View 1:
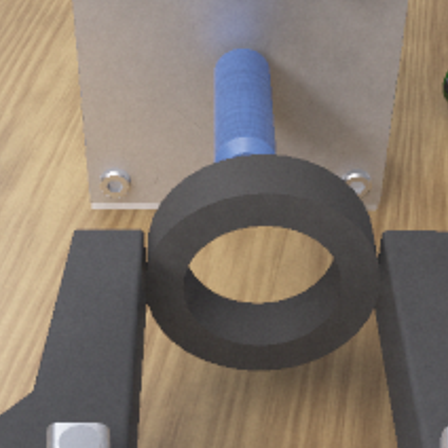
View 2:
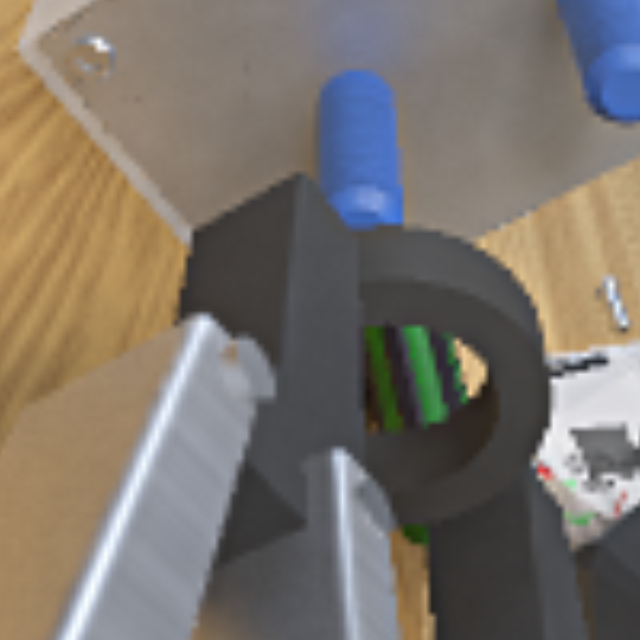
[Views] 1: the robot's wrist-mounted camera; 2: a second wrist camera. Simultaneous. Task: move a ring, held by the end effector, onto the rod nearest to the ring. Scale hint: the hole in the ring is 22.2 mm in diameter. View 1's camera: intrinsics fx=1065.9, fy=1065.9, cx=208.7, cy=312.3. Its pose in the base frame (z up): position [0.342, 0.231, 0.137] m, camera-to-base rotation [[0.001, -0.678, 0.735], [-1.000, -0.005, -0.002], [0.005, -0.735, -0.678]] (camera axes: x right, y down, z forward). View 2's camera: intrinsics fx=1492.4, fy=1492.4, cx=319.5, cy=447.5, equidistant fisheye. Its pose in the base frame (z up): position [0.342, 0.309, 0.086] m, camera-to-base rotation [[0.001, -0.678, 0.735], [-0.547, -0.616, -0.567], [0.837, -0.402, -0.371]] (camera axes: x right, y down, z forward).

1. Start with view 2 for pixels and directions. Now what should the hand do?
It's lined up and straight, so slide it straight on.
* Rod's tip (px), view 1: [246, 169]
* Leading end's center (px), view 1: [260, 246]
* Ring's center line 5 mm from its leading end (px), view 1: [261, 269]
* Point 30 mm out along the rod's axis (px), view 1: [251, 292]
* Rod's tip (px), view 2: [361, 232]
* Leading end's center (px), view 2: [386, 353]
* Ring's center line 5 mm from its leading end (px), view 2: [387, 384]
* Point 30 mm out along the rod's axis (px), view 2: [367, 402]
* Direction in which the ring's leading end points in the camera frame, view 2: [0.00, -0.68, 0.74]
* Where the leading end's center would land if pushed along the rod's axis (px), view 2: [379, 235]
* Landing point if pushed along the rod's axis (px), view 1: [255, 161]
